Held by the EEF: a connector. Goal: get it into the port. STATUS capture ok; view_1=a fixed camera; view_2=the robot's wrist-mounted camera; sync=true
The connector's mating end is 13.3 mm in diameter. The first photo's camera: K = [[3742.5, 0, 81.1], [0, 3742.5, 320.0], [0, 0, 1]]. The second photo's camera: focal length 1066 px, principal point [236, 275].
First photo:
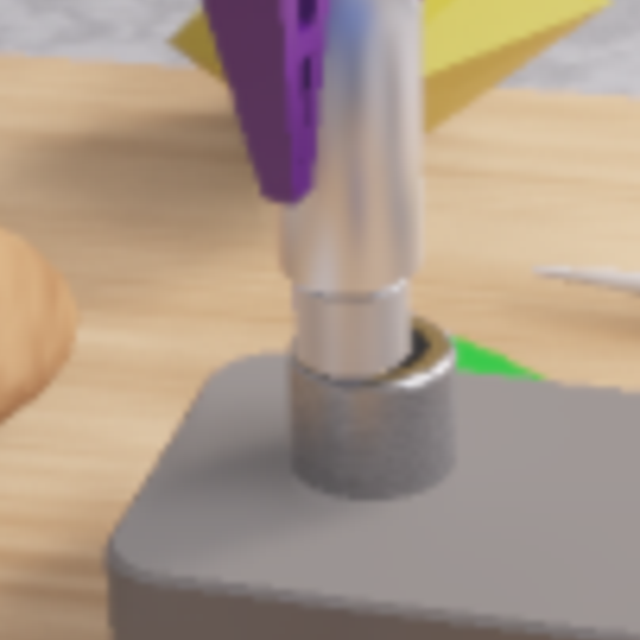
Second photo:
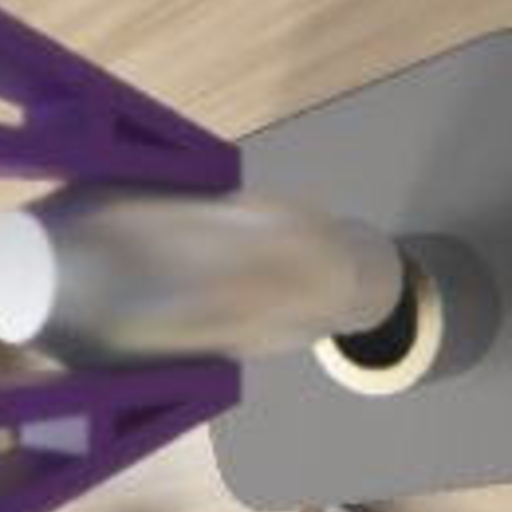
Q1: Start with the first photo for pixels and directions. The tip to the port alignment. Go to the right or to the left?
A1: Right

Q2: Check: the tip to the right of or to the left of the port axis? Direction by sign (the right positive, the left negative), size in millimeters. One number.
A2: -2.2

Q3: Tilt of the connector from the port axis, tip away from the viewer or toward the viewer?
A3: Away

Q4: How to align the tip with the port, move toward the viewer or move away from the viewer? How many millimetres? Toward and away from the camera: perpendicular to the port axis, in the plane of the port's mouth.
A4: 4.6 mm away

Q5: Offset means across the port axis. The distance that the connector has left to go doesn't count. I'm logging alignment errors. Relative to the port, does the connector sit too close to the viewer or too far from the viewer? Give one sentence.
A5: It sits too close to the viewer.

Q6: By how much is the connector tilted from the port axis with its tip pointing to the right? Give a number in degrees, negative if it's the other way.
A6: 0.0
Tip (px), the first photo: [352, 360]
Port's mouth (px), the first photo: [370, 346]
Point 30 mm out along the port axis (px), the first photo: [365, 111]
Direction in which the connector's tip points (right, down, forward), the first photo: [0.06, 0.85, 0.52]
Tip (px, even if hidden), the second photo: [363, 275]
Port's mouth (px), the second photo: [370, 316]
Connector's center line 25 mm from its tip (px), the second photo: [226, 275]
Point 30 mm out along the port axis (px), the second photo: [210, 345]
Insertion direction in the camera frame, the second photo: [0.63, -0.07, 0.78]
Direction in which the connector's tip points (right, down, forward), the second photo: [0.65, 0.00, 0.76]
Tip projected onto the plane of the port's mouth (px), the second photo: [366, 275]
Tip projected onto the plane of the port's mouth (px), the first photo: [352, 365]

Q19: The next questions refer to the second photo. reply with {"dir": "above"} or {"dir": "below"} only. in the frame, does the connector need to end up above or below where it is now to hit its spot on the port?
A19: {"dir": "below"}
